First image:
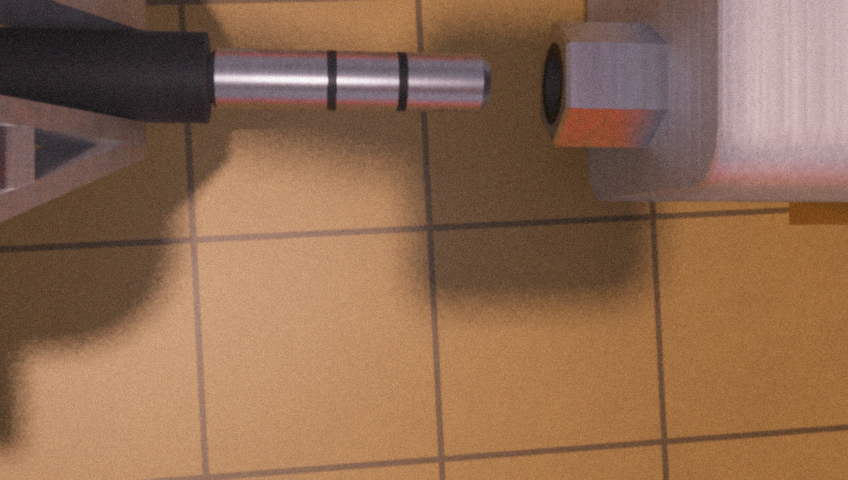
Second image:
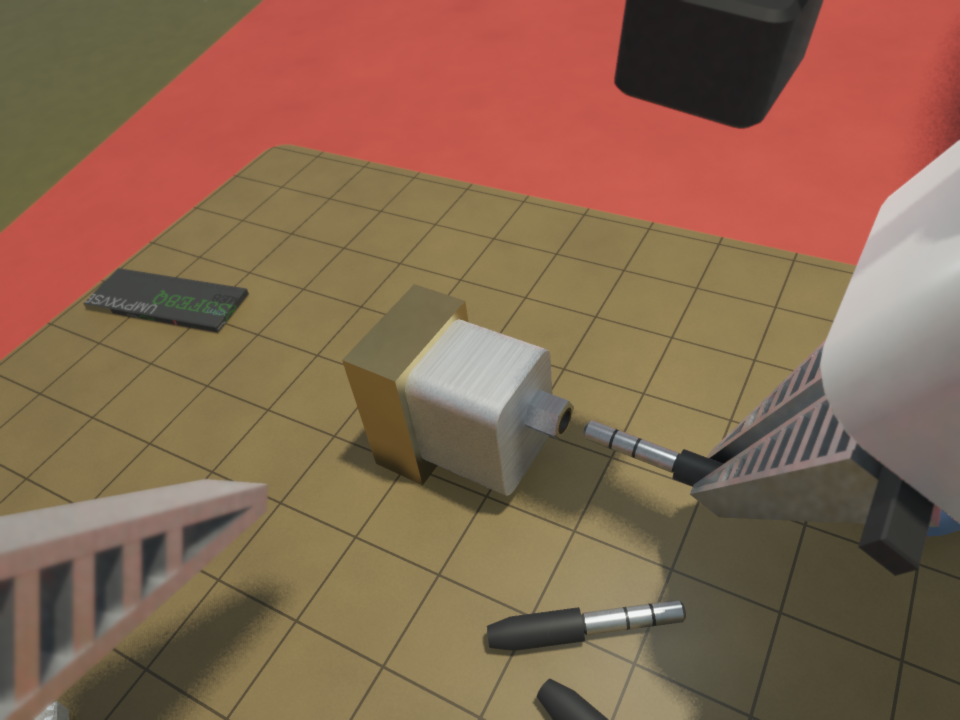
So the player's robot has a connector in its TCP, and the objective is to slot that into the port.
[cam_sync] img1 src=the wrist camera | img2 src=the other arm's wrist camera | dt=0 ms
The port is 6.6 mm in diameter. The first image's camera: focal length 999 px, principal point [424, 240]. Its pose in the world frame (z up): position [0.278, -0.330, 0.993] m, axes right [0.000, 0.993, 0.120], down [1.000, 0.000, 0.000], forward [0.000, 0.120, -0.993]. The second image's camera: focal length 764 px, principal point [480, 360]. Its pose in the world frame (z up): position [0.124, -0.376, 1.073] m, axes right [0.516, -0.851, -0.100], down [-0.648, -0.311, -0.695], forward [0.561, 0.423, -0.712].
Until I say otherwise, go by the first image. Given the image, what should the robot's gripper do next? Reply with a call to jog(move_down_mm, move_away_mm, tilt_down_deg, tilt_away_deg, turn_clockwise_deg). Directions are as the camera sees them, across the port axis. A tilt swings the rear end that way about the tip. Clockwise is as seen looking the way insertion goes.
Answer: jog(-0.1, 0.0, 0, 0, 0)
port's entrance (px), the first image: [552, 83]
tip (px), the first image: [487, 83]
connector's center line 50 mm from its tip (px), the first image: [10, 74]
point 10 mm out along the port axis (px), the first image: [463, 81]
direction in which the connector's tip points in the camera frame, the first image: [0.99, 0.00, 0.12]
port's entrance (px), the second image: [565, 420]
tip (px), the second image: [586, 428]
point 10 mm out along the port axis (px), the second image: [594, 431]
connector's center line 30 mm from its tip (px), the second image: [678, 464]
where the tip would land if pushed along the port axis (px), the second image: [565, 420]
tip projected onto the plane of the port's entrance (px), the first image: [552, 84]
